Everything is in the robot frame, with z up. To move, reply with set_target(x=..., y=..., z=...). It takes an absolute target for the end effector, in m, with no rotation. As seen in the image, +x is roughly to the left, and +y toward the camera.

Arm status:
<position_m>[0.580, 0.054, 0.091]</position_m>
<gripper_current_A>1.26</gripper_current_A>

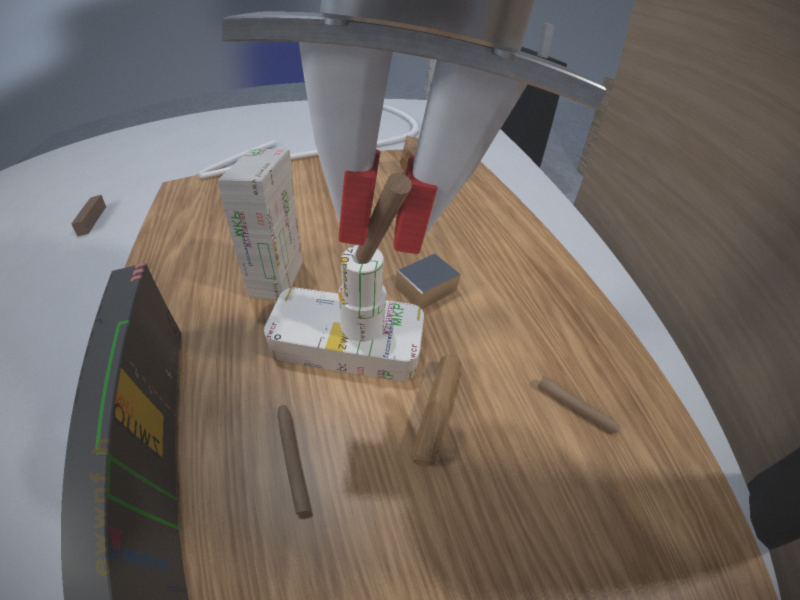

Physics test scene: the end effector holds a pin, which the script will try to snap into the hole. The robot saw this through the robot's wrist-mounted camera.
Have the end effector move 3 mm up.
set_target(x=0.580, y=0.054, z=0.094)

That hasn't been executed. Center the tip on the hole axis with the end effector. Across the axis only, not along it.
set_target(x=0.581, y=0.044, z=0.091)
